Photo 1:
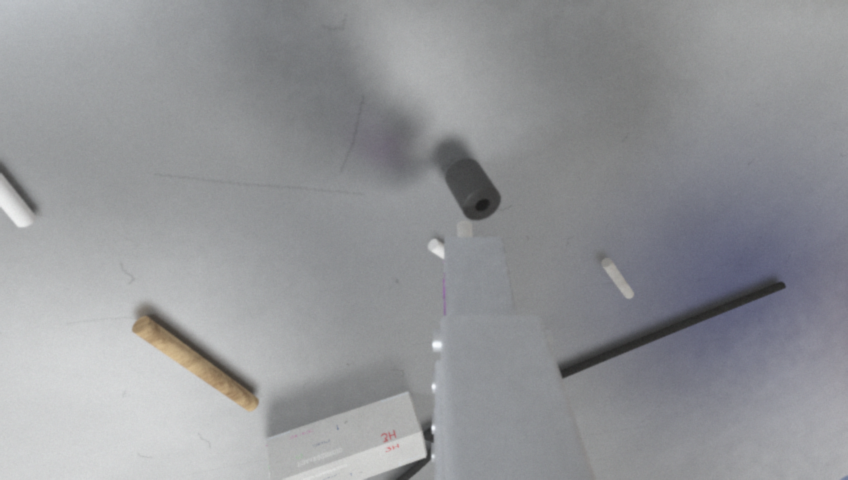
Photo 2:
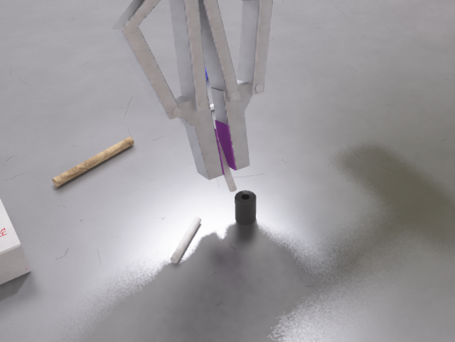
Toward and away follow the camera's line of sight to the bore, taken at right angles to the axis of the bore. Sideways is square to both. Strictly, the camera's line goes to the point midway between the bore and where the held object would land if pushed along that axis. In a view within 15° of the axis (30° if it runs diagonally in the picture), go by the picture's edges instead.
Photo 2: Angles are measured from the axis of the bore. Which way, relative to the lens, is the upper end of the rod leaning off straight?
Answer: Away from the lens
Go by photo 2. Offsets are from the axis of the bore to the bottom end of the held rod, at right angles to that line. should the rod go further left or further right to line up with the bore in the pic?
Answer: further right
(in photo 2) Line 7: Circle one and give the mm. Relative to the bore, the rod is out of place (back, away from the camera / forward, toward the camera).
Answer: Back, away from the camera, 3.5 mm
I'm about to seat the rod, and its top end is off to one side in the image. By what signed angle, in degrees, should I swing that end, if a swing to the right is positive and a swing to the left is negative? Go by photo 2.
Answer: 17°
